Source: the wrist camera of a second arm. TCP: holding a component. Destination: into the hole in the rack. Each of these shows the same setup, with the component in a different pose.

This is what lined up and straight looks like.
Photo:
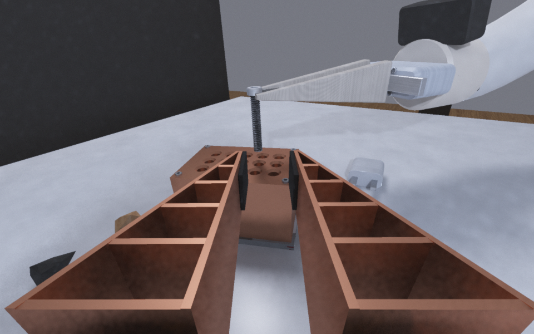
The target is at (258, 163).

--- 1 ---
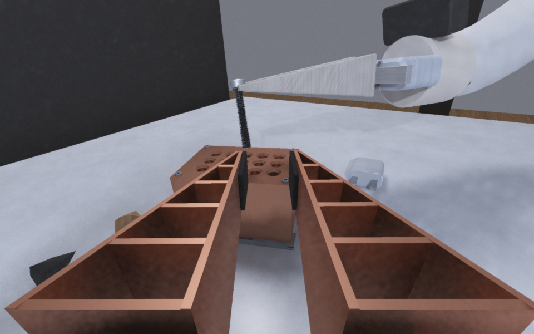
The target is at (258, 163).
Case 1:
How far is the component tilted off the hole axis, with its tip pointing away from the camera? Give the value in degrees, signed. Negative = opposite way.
-13
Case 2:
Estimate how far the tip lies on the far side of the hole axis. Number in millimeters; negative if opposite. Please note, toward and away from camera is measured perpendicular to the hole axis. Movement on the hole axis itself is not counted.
-11
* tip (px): (246, 148)
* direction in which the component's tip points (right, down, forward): [0.13, 0.96, 0.24]
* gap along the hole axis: 20 mm

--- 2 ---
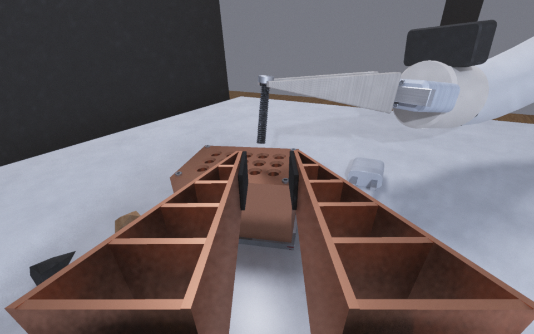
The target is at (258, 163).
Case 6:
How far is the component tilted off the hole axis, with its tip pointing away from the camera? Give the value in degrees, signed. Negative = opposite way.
-6
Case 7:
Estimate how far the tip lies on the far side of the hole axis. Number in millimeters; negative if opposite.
-5
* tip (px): (260, 143)
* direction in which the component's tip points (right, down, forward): [-0.08, 0.93, 0.37]
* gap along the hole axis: 21 mm
